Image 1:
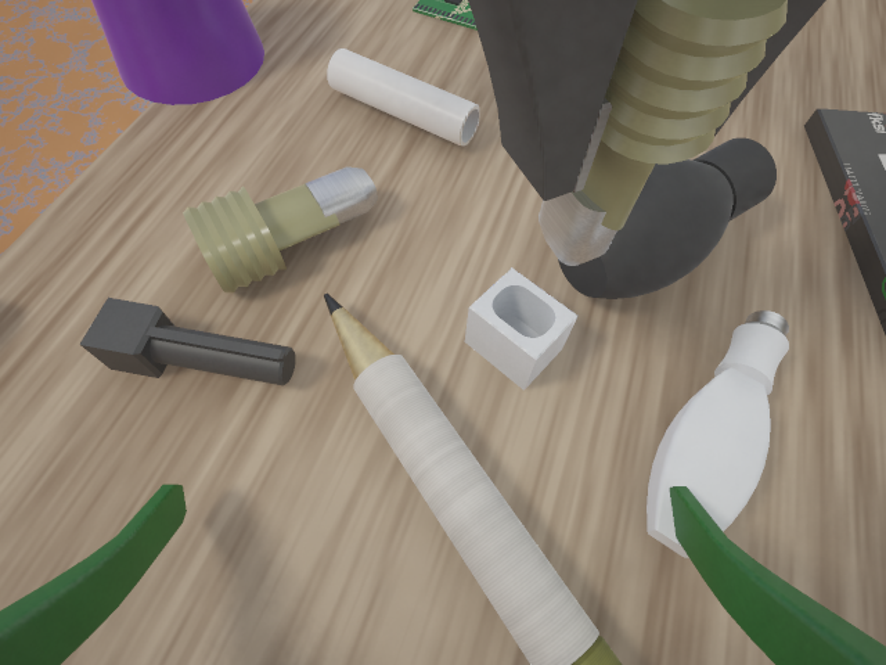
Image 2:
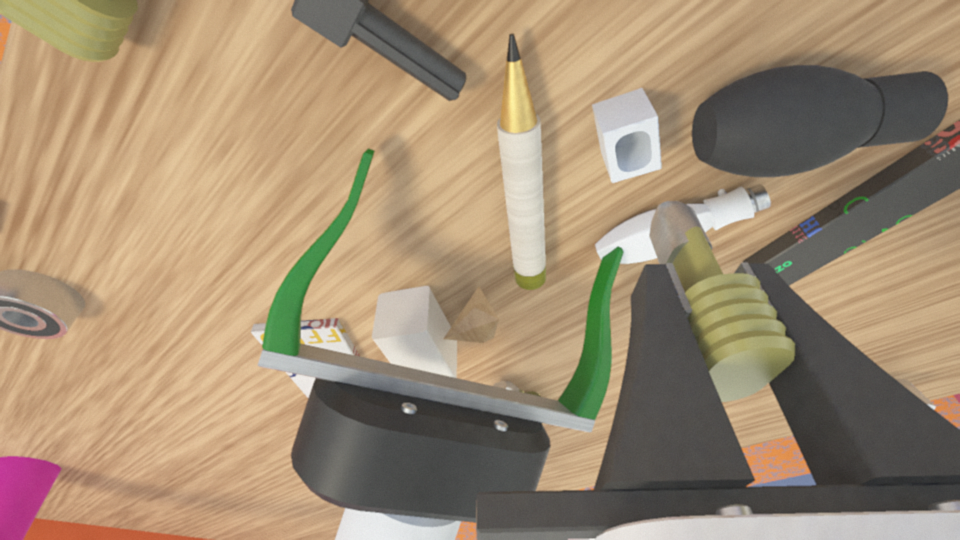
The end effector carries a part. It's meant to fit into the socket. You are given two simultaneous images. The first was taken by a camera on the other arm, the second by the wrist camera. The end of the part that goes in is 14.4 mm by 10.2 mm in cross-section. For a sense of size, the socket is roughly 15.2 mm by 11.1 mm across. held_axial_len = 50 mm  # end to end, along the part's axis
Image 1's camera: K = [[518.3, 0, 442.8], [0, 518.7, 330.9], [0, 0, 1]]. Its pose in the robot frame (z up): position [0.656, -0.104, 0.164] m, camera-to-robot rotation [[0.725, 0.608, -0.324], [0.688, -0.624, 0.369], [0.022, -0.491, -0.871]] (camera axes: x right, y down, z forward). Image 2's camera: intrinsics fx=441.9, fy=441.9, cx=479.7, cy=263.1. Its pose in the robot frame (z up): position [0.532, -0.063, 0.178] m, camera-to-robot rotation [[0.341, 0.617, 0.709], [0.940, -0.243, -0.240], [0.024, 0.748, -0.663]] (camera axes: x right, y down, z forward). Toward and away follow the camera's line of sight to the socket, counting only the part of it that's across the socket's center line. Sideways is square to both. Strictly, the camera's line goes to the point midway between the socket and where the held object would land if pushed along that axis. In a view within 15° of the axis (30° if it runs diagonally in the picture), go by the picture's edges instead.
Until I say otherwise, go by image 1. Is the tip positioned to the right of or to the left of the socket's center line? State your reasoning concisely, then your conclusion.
Tip at [567, 244], socket at [523, 310]
Gap along the axis ≈ 26.3 mm
Pushed straight in, it lands at [542, 314]
Its miss has a component of 18.9 px to the right
Scale that way ≈ 4.23 px/mm
Offset = 18.9 / 4.23 = 4.5 mm
Final answer: Right
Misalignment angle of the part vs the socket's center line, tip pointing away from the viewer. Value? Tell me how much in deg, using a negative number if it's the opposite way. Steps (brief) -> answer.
If it were straight, the part would be seen about 41° from end-on
It's seen about 41° from end-on
Its tail end leans 41 - 41 = 0°
Final answer: 0
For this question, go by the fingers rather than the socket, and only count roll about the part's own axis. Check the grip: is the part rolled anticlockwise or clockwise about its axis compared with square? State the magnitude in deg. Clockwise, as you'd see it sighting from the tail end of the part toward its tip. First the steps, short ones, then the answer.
Across its tip, its midline runs from [554, 225] to [582, 263]
Square in the fingers, that would run from [554, 225] to [582, 263]
So it's rolled about 0°
Final answer: 0 degrees
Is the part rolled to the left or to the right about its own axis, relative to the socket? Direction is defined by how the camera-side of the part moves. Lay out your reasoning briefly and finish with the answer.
Across its tip, its midline runs from [554, 225] to [582, 263]
Matched to the socket, that would run from [547, 229] to [589, 258]
So it's rolled about 22° to the left
Final answer: Left
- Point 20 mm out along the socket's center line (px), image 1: [538, 259]
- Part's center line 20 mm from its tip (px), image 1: [598, 165]
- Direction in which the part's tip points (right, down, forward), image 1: [-0.03, 0.48, 0.88]
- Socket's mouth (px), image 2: [633, 152]
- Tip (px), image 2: [666, 214]
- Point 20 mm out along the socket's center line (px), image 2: [651, 192]
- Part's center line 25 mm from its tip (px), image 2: [697, 283]
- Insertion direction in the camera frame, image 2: [-0.02, -0.75, 0.66]
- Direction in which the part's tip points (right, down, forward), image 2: [-0.03, -0.76, 0.65]
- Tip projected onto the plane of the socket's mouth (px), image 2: [642, 159]
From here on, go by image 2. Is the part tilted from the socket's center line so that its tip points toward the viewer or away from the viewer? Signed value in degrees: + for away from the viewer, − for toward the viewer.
-1
